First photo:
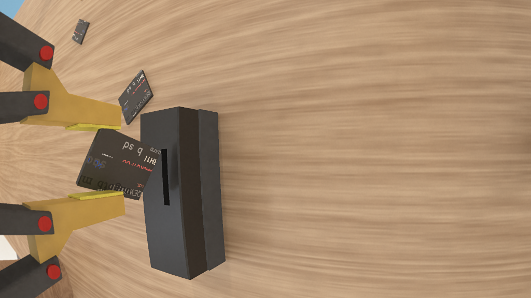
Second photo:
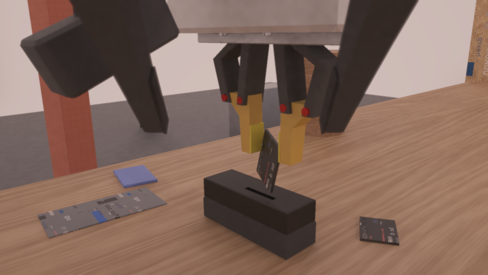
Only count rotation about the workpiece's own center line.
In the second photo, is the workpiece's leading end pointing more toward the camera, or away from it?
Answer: away
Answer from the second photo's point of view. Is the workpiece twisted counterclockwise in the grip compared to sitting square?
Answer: no
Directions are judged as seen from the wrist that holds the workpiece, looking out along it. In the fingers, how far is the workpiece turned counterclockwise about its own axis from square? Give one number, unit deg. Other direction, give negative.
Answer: -24
